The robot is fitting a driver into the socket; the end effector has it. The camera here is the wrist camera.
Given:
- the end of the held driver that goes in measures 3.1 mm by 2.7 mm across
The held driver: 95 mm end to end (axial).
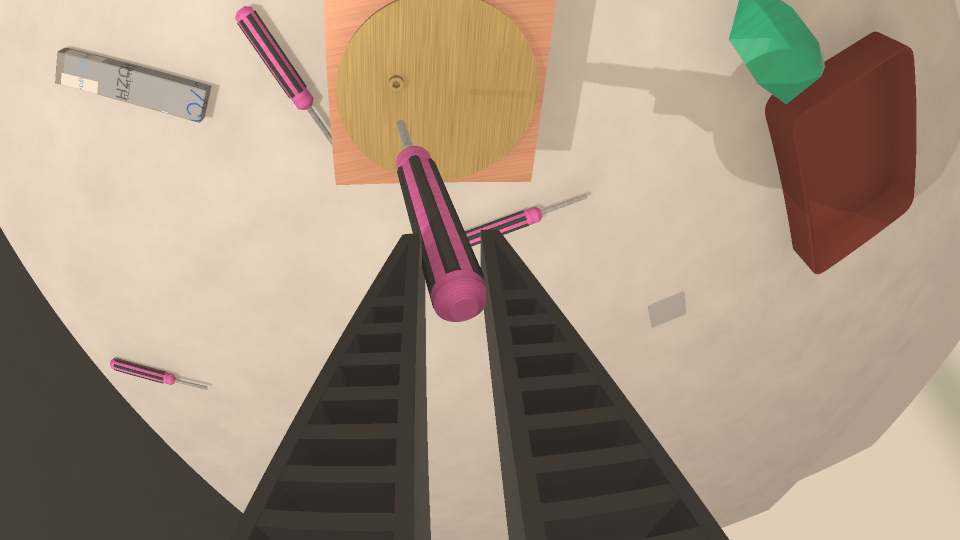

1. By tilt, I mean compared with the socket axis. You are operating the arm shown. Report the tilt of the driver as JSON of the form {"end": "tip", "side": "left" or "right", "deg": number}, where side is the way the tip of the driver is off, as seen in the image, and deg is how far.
{"end": "tip", "side": "left", "deg": 6}

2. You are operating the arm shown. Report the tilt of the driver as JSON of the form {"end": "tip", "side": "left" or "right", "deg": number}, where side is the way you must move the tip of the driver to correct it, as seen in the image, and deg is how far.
{"end": "tip", "side": "right", "deg": 6}

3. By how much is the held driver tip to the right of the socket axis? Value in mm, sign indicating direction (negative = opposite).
2.2

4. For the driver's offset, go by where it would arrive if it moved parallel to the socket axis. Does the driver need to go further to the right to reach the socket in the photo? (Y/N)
N

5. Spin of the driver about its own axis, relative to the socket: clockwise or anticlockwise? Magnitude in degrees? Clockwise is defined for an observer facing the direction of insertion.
Hard to tell from this view: probably between 13° clockwise and 20° anticlockwise. A closer look or another angle would help.

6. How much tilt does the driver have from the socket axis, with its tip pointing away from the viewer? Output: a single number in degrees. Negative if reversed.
3

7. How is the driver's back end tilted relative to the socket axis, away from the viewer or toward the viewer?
toward

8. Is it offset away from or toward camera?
Away

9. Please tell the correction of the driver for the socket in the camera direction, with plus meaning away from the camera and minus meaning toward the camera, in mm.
-2.1 mm

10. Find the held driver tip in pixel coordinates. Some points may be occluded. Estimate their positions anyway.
(400, 123)

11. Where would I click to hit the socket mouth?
(396, 84)

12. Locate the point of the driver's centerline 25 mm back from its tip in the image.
(410, 151)

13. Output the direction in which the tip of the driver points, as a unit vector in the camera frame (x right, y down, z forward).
[-0.25, -0.59, 0.77]

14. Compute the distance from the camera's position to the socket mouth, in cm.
19.9 cm

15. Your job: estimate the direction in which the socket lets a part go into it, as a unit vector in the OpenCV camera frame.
[-0.14, -0.64, 0.76]

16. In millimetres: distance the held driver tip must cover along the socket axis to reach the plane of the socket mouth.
36.8 mm

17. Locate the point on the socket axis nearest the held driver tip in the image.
(394, 117)

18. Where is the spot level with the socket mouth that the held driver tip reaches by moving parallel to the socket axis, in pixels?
(401, 89)

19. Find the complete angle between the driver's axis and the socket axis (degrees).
7
